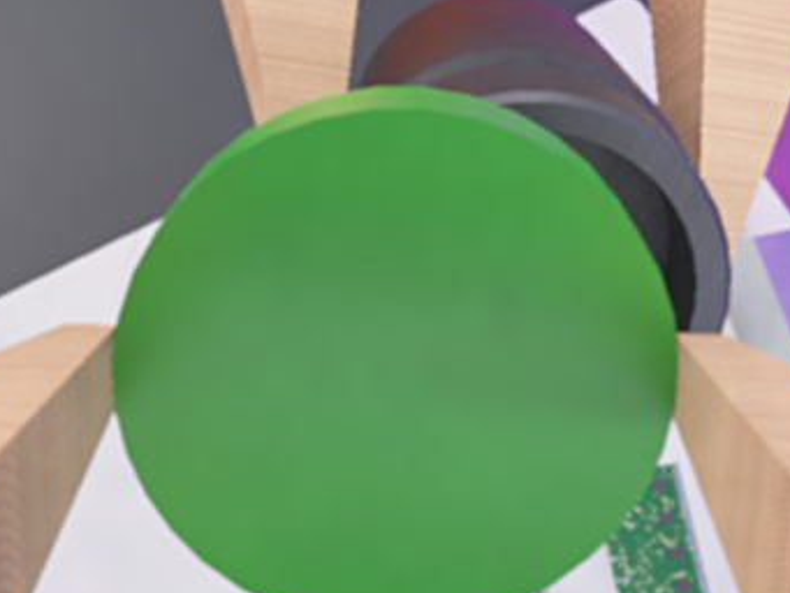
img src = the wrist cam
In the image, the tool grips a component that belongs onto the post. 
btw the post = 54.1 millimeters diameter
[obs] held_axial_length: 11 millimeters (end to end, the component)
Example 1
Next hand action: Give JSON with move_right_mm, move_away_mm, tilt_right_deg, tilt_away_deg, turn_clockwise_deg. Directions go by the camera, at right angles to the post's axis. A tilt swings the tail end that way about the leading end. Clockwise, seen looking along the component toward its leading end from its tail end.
{"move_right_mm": 16.4, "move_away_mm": 2.5, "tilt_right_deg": -1, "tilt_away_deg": 2, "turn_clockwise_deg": 0}
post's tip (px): [528, 294]
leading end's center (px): [399, 338]
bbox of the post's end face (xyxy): [329, 101, 724, 469]
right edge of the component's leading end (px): [654, 313]
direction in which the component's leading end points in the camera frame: [-0.03, -0.22, 0.98]
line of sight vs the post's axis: 25 degrees
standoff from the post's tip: 14 mm
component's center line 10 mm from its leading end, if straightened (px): [396, 381]
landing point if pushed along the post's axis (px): [401, 288]
